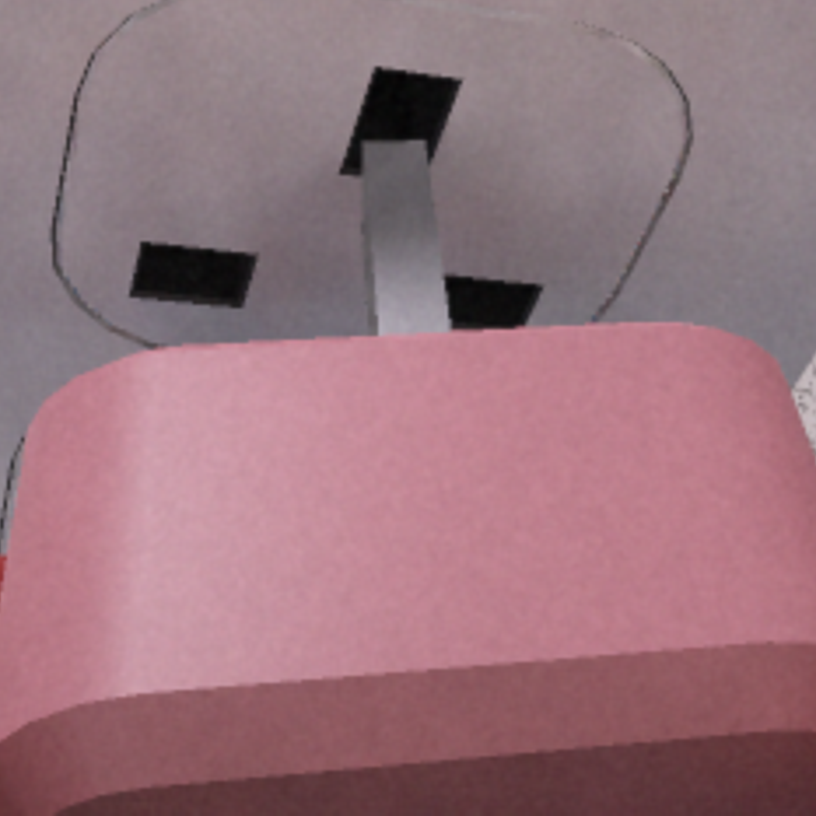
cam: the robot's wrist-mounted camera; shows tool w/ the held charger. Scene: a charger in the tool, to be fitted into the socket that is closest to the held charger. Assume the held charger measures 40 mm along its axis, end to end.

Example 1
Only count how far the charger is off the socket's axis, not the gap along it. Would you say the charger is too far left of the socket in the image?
No

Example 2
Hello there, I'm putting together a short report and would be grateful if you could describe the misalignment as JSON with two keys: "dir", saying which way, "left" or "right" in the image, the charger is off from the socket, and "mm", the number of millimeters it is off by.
{"dir": "right", "mm": 0.8}

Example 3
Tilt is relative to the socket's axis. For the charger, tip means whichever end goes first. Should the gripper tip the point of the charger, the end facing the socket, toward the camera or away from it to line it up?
Toward the camera

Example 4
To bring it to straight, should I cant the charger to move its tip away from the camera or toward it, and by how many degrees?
Tip toward the camera, 2°

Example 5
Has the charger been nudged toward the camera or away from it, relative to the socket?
Away from it

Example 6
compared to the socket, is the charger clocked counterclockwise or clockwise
counterclockwise

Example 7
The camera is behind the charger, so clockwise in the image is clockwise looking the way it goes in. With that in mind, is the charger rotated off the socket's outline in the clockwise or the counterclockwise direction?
It's rotated off in the counterclockwise direction.
